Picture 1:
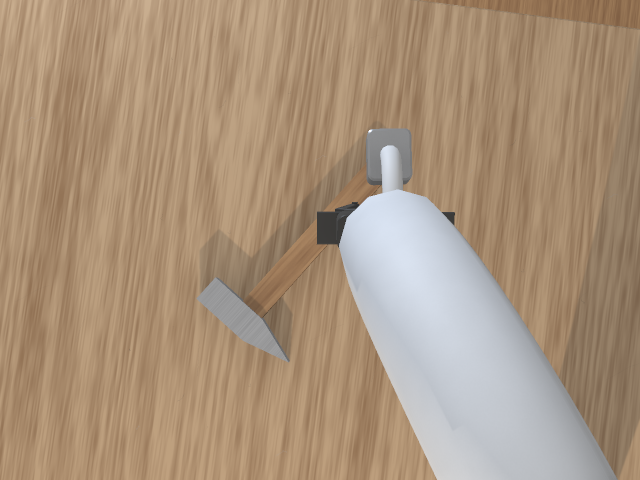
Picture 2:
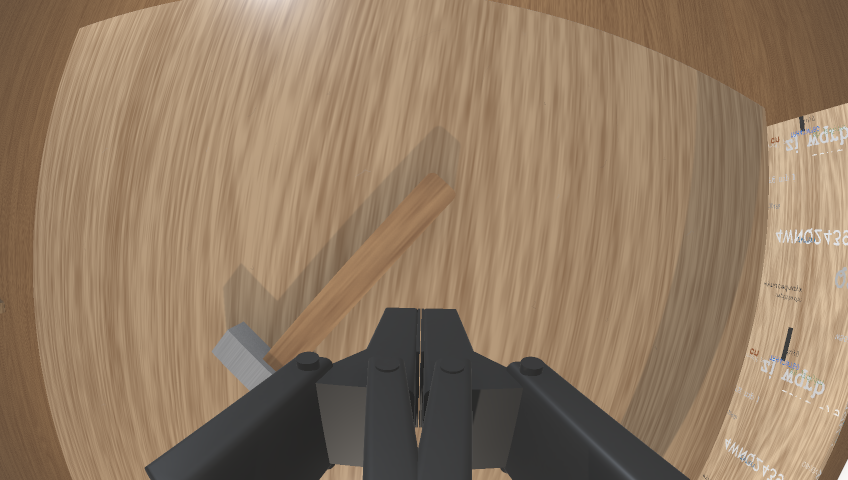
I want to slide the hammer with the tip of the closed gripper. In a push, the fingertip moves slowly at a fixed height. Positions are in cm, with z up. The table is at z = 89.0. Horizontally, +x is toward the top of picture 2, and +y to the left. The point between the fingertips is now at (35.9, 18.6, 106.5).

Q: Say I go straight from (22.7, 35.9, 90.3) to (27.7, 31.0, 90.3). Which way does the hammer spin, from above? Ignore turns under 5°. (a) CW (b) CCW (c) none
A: c
